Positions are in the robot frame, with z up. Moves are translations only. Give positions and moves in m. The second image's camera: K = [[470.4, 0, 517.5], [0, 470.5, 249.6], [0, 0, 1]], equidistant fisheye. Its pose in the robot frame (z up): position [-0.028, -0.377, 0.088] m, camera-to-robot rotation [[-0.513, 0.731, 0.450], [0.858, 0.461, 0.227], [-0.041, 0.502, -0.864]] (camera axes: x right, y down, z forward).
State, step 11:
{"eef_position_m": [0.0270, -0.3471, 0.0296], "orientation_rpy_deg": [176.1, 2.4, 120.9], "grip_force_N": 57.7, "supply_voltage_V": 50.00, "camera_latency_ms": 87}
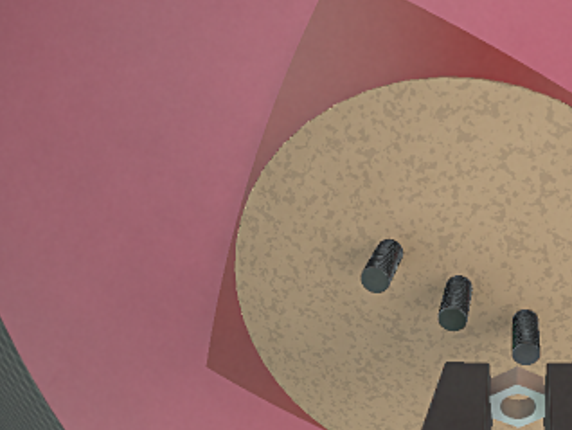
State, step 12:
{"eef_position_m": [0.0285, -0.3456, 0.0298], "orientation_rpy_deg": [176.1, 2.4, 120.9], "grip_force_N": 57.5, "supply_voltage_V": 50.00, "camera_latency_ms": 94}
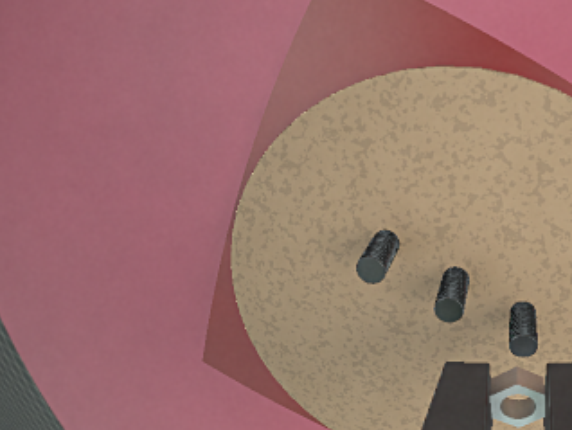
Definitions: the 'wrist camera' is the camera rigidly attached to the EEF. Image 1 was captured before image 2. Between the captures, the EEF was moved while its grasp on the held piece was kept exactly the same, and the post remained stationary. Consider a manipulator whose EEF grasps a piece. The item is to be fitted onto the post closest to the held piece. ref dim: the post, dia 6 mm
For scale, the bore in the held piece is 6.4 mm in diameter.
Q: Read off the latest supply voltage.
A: 50.00 V
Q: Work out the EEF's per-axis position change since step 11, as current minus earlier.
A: [0.0015, 0.0015, 0.0002]
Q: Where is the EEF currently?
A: [0.0285, -0.3456, 0.0298]
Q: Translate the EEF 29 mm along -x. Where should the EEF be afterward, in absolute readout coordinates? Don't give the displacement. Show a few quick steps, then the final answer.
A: Now at [0.0285, -0.3456, 0.0298]
Move by [-0.0290, 0.0000, 0.0000]
x: 0.0285 - 0.0290 = -0.0005
y: -0.3456 + 0.0000 = -0.3456
z: 0.0298 + 0.0000 = 0.0298
=> [-0.0005, -0.3456, 0.0298]
